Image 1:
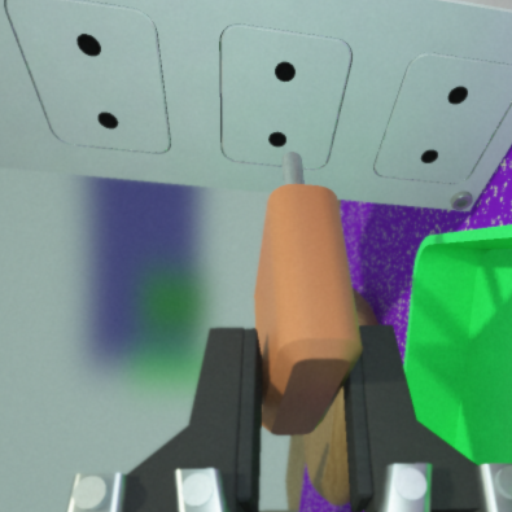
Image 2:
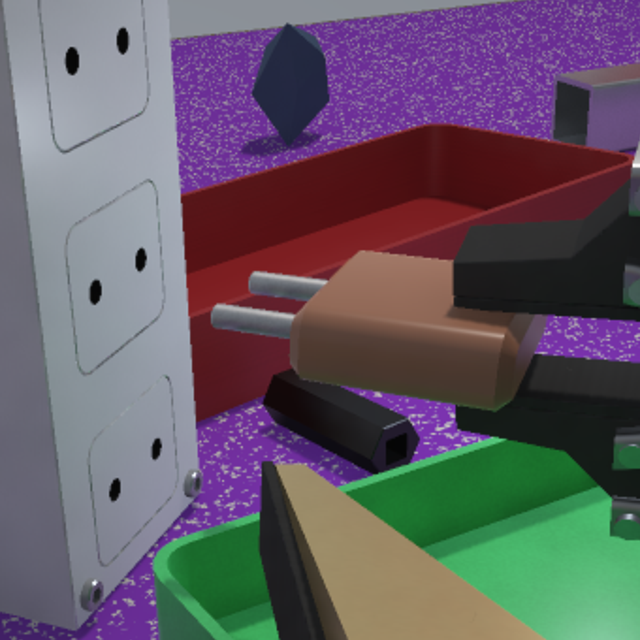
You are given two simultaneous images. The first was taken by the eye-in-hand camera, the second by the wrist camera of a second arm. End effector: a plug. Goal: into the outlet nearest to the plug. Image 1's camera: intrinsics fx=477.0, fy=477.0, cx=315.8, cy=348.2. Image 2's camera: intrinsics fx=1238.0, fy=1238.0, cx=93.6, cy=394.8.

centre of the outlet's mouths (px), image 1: (281, 108)
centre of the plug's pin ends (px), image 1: (285, 192)
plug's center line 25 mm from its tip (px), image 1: (293, 278)
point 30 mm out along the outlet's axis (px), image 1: (281, 197)
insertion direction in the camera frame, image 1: [-0.04, -0.89, 0.45]
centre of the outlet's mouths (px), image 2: (118, 275)
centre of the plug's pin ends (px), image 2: (233, 298)
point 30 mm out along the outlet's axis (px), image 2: (261, 289)
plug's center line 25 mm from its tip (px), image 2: (366, 316)
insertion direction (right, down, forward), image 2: [-0.87, -0.13, 0.48]
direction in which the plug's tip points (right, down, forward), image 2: [-0.89, -0.16, 0.42]
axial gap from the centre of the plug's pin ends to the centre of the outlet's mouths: 25.5 mm
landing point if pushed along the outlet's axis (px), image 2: (112, 285)
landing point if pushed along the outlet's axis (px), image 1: (284, 118)
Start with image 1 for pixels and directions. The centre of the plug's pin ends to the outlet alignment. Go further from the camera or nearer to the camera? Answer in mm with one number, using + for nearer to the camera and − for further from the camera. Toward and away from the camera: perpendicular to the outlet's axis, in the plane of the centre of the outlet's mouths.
+2.9
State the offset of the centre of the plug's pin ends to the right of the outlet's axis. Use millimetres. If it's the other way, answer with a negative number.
+0.9
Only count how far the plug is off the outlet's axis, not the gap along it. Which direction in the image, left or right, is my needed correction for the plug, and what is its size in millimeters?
Left, 0.9 mm
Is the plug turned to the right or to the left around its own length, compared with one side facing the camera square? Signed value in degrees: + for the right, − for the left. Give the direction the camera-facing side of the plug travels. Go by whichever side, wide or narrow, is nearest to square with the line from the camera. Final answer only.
+12
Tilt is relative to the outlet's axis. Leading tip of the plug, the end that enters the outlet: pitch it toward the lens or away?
Toward the lens
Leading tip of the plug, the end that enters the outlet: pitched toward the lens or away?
Away
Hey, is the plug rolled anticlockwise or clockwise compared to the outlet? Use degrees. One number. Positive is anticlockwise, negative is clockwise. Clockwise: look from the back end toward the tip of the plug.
-2
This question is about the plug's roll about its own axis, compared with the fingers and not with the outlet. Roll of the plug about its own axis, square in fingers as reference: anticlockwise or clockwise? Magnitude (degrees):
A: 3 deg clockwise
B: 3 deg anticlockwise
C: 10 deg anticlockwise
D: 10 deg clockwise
D
